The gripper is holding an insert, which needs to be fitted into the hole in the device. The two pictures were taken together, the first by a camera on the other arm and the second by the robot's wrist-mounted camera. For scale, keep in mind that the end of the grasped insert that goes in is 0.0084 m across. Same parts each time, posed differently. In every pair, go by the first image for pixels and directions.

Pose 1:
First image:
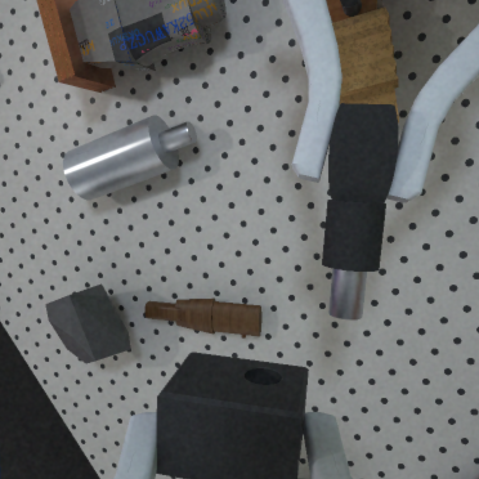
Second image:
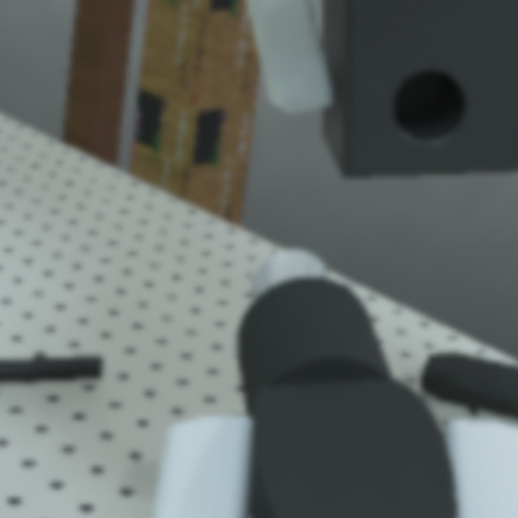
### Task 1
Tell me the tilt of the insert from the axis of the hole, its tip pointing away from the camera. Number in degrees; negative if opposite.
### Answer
-4
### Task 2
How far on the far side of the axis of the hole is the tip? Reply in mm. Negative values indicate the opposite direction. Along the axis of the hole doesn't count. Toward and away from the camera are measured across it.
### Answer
+15.8
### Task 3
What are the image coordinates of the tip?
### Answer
[345, 315]
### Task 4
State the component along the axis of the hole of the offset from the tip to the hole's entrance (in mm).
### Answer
11.4 mm

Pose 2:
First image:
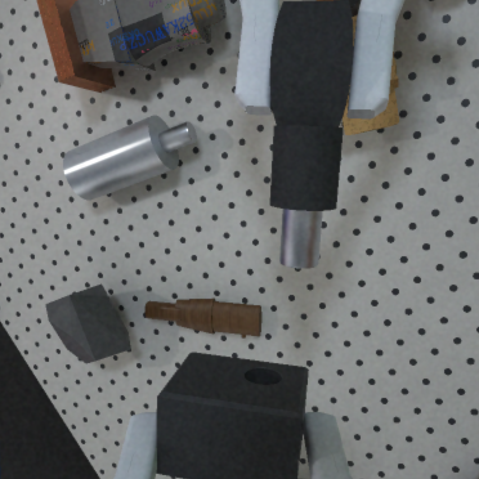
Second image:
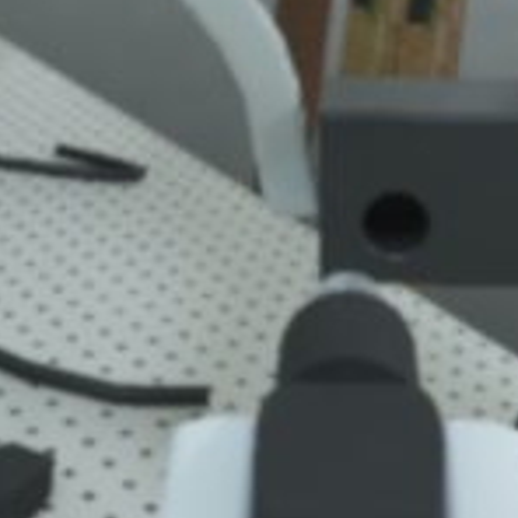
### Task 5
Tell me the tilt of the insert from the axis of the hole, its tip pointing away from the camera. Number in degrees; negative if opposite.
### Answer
+1
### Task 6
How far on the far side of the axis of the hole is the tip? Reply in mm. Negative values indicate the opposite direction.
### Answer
-0.6
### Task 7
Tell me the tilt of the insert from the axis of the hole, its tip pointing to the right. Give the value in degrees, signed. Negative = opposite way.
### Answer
+1
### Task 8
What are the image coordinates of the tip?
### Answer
[298, 263]
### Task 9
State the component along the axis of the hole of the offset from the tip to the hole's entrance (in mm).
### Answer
27.2 mm

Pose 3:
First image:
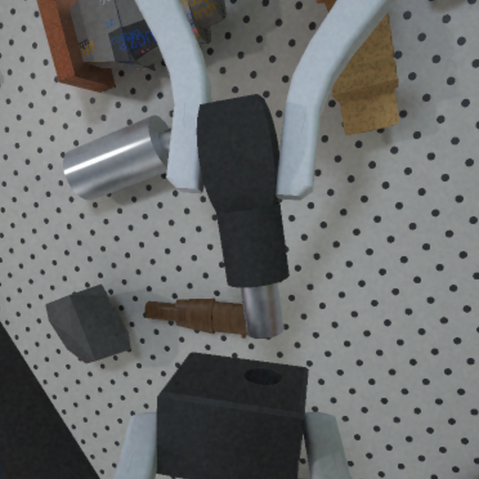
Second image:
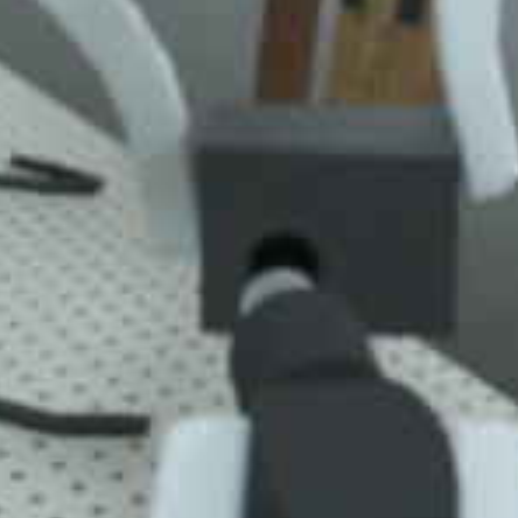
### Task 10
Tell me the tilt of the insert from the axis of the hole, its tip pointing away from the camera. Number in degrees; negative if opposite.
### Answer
-1
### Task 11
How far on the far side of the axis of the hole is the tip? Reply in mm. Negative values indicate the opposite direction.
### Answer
-0.1
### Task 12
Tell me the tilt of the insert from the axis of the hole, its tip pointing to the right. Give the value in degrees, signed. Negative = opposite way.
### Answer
+11
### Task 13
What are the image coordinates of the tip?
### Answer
[265, 332]
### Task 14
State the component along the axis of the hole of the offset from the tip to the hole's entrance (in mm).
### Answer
10.7 mm

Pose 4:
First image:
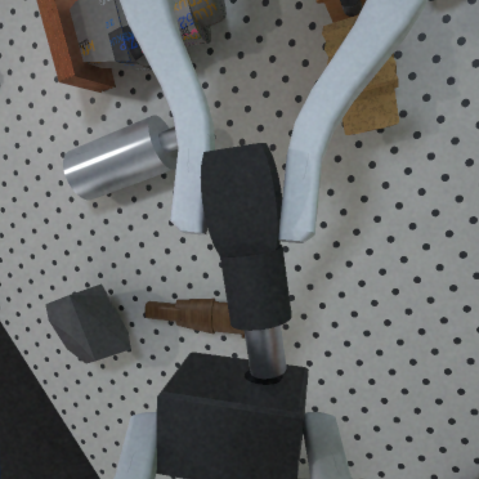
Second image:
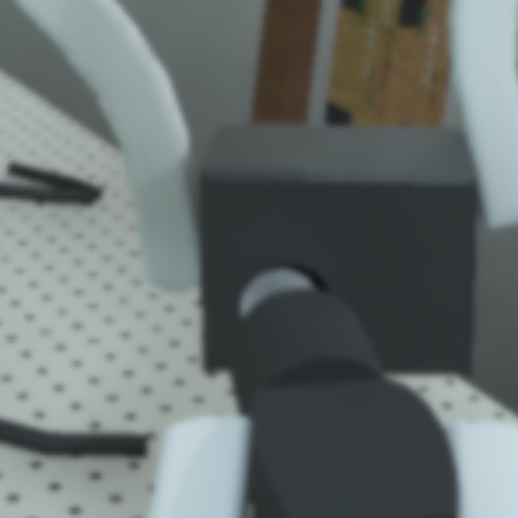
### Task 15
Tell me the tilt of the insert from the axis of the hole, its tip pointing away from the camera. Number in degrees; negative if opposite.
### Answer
-1
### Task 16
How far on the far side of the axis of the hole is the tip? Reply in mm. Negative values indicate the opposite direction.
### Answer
-0.6
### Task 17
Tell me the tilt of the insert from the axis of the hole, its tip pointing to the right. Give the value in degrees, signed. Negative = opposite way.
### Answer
+12
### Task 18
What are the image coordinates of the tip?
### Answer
[268, 371]
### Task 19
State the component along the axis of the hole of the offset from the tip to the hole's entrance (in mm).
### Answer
1.5 mm

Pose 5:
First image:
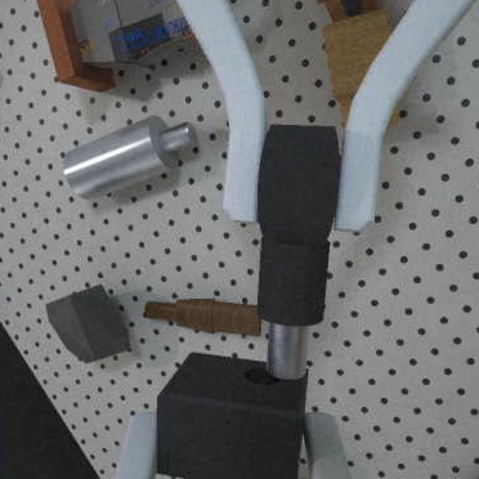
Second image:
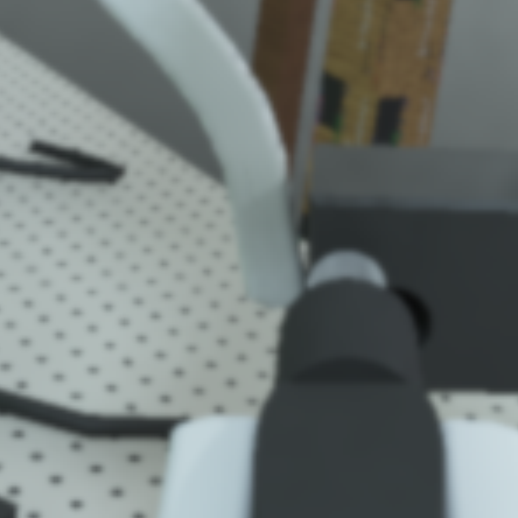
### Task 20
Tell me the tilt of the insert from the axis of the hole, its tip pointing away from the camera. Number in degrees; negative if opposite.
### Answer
-2
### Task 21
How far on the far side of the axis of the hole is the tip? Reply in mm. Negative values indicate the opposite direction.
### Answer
-7.2
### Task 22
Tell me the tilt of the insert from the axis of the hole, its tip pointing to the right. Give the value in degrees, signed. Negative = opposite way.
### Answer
0
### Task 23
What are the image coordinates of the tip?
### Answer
[285, 371]
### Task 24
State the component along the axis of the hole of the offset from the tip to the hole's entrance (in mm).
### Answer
4.9 mm

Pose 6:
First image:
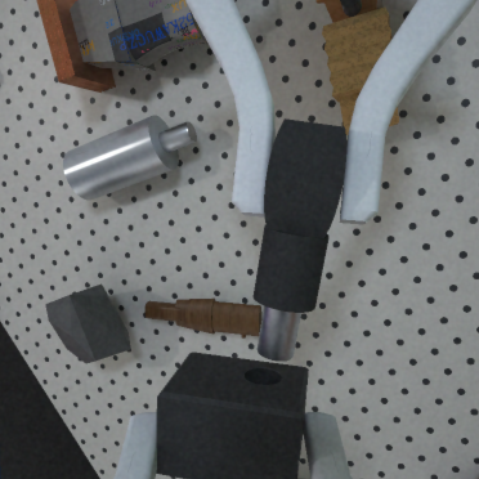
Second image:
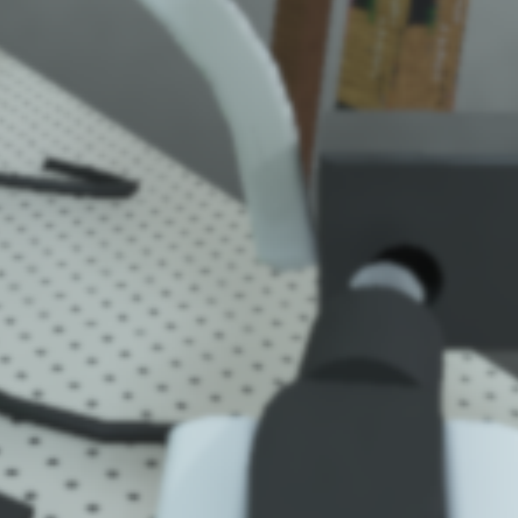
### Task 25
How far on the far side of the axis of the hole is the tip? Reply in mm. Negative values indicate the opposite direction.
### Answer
-0.7
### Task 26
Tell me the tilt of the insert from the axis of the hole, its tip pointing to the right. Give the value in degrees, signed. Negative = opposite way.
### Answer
-5
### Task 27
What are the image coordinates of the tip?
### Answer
[274, 353]
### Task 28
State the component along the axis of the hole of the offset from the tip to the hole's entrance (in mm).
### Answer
6.0 mm
